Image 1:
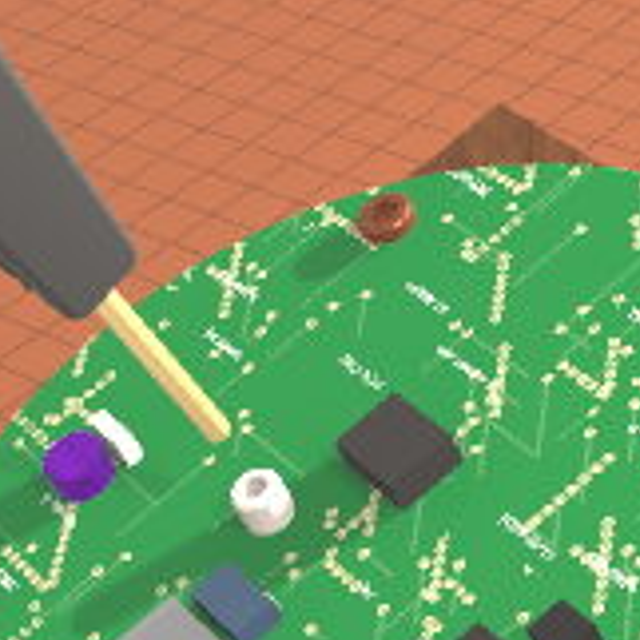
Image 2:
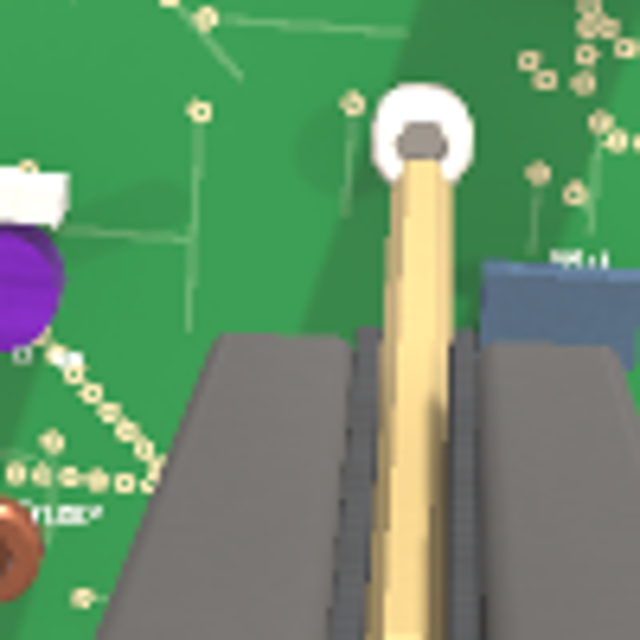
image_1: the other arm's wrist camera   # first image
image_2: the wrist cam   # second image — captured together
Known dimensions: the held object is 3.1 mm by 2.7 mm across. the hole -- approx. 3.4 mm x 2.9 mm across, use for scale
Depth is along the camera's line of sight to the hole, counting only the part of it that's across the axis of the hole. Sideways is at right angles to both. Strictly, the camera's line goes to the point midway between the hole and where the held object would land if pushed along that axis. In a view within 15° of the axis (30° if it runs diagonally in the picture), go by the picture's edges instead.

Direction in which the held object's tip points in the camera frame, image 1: [0.48, 0.52, 0.70]
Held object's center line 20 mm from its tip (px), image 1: (124, 322)
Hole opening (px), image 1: (253, 487)
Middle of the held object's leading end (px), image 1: (219, 432)
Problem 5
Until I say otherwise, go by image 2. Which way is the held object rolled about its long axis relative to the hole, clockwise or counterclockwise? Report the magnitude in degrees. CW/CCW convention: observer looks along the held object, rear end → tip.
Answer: Unclear from this view: somewhere between 16.0 degrees clockwise and 13.0 degrees counterclockwise. I'd look again from closer, or from another side.
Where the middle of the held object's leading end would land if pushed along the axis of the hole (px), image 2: (421, 147)
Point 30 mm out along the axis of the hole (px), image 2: (421, 281)
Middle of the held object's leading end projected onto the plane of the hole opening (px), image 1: (253, 487)
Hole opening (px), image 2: (421, 146)
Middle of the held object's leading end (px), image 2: (421, 183)
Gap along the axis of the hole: 0.009 m
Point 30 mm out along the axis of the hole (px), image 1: (140, 300)
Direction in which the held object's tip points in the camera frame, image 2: [0.01, -0.20, 0.98]
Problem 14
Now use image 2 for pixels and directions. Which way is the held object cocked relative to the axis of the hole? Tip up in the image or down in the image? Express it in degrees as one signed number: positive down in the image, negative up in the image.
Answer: -7.1
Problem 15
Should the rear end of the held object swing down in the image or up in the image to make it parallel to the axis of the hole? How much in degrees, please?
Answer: Up, 7.1 degrees
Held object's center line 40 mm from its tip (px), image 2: (409, 527)
